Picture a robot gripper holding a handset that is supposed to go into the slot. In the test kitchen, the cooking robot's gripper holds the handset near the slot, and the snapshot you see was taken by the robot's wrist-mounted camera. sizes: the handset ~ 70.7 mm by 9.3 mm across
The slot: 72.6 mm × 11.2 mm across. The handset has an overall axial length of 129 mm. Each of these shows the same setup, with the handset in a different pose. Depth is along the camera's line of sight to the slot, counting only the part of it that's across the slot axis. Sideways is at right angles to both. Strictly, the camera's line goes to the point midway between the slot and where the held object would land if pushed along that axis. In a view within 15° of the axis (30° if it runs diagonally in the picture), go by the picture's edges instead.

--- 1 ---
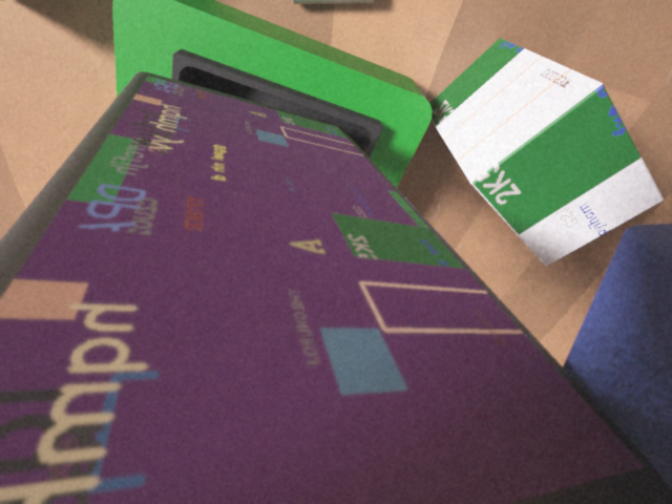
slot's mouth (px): (279, 113)

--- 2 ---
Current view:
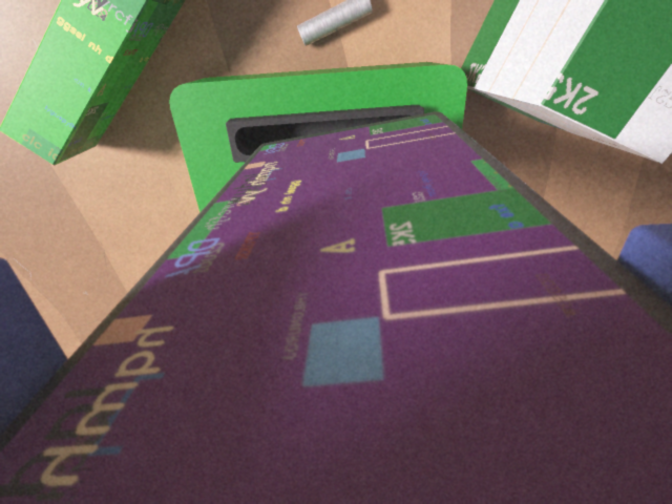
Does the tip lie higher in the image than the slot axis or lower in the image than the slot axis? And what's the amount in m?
0.0003 m higher
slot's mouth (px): (326, 135)

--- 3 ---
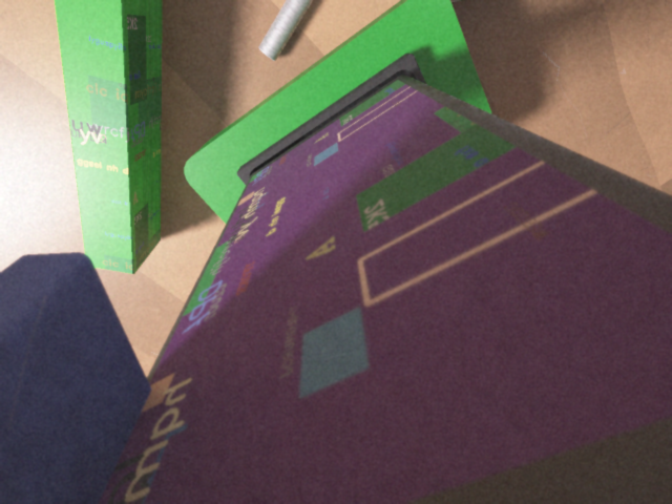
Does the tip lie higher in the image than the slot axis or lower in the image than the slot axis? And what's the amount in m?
0.0005 m lower
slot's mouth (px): (329, 136)

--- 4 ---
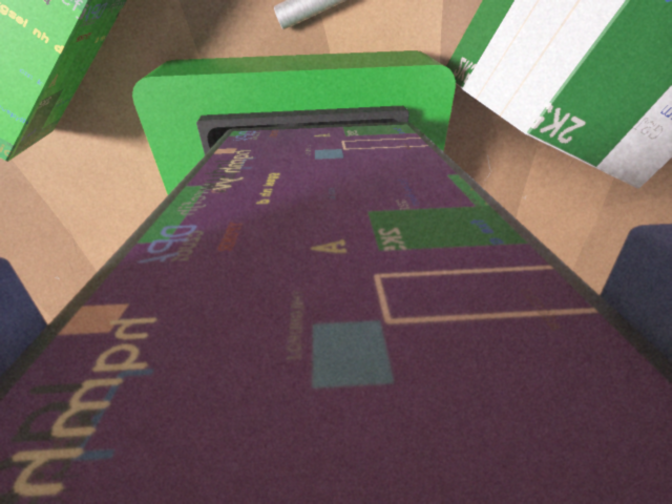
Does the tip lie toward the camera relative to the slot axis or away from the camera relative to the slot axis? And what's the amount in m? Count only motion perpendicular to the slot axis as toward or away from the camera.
0.0002 m toward
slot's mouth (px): (306, 137)

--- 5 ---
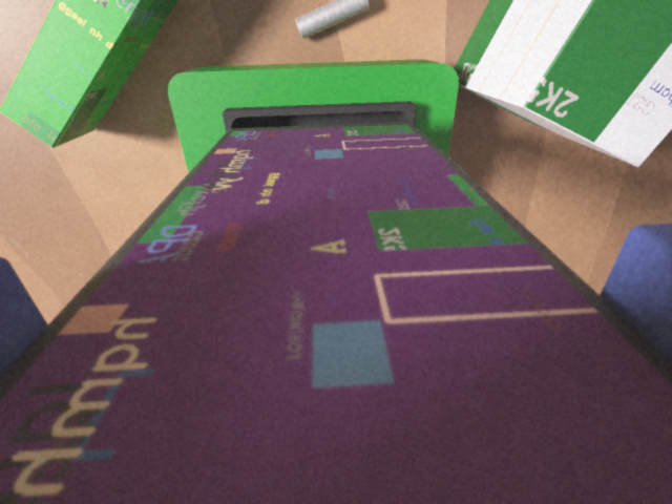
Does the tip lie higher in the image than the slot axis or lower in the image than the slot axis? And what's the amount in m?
0.0000 m
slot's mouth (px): (320, 128)

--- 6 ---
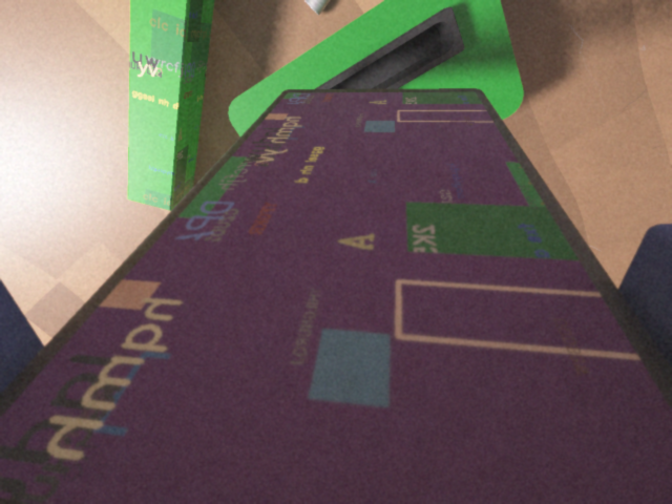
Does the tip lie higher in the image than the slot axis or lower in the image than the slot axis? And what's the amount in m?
0.0037 m lower
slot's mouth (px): (367, 83)

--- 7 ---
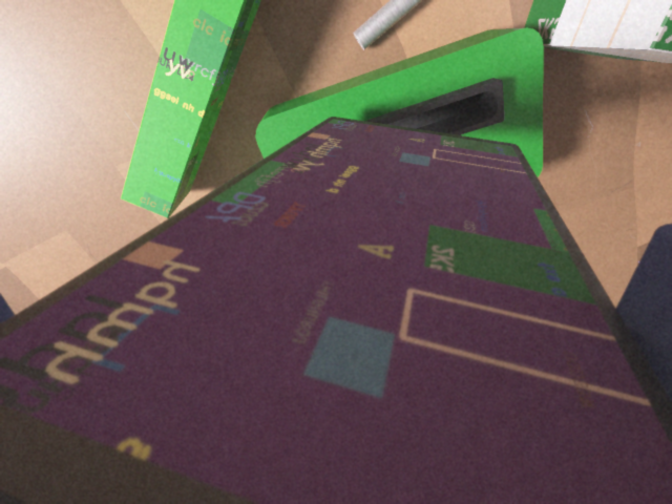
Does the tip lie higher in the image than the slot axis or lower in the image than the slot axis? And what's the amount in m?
0.0003 m higher
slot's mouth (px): (407, 132)

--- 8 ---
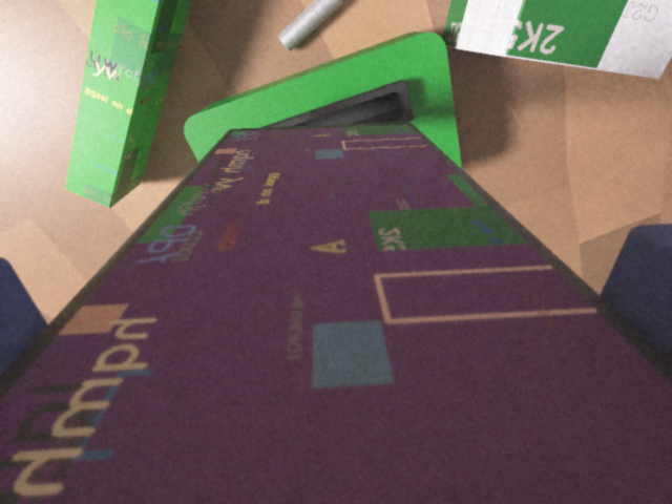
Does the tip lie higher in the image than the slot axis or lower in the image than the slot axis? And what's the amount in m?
0.0027 m higher
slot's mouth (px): (321, 130)
